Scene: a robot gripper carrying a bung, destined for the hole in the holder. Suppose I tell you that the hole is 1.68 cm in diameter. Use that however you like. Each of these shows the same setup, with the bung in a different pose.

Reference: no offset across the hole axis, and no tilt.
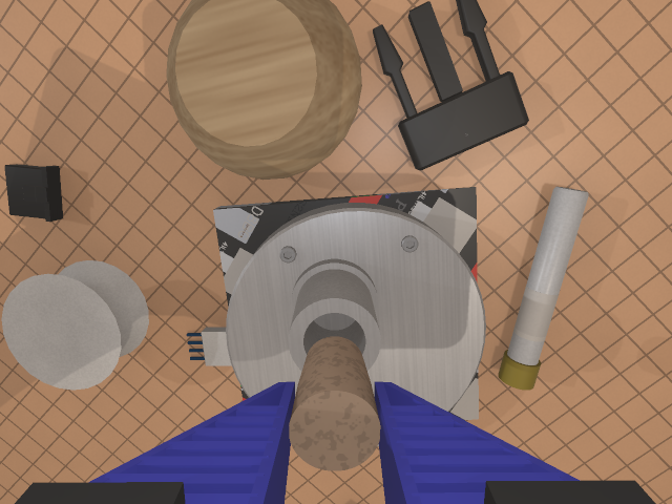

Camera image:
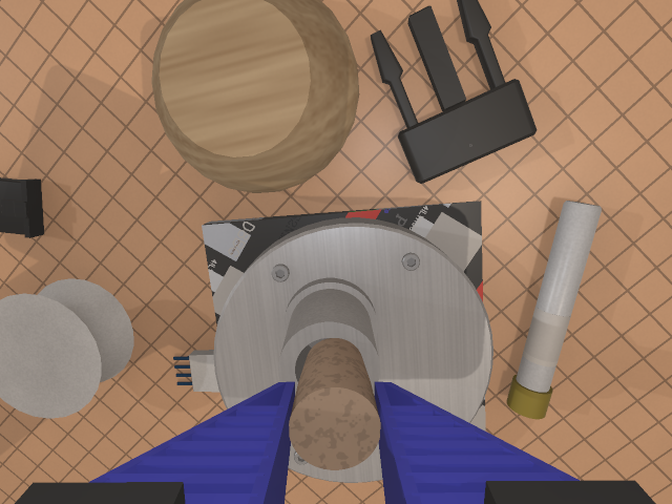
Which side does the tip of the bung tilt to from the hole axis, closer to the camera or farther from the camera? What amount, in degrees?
0°
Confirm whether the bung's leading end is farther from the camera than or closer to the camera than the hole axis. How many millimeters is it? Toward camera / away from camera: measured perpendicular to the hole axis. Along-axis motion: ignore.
1 mm closer
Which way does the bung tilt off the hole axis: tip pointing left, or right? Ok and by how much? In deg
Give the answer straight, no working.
0°

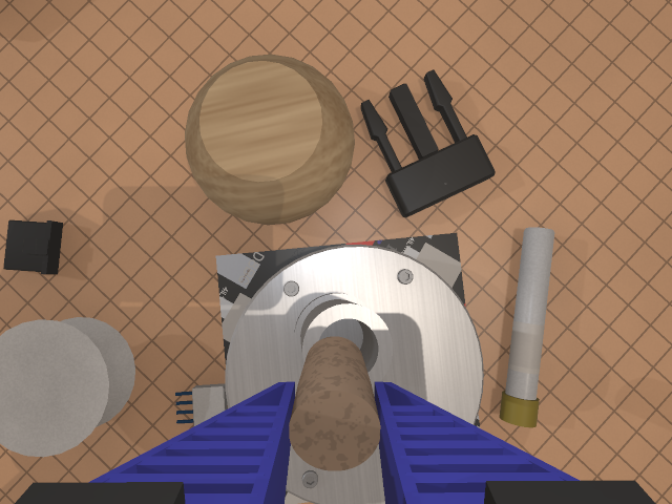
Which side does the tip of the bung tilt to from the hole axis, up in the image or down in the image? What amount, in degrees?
18° up
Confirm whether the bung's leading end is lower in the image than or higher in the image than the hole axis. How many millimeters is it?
1 mm lower
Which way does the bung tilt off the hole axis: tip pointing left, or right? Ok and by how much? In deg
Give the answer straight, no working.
5° right

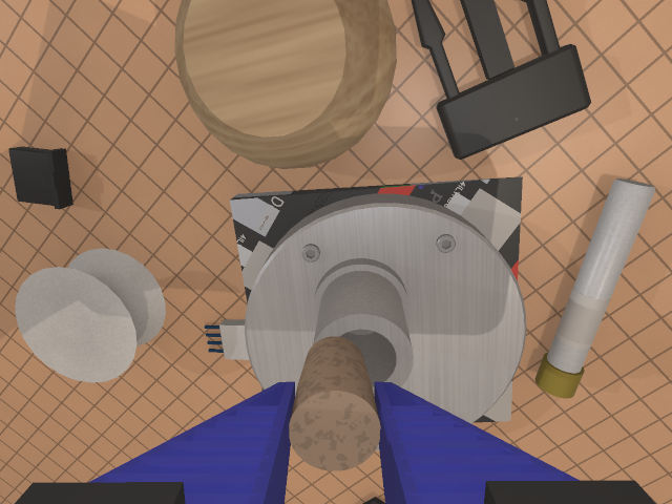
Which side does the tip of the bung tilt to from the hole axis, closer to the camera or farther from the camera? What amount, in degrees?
5° farther
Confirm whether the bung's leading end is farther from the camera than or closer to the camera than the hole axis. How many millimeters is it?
1 mm farther
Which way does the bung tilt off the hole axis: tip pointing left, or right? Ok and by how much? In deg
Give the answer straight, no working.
3° left
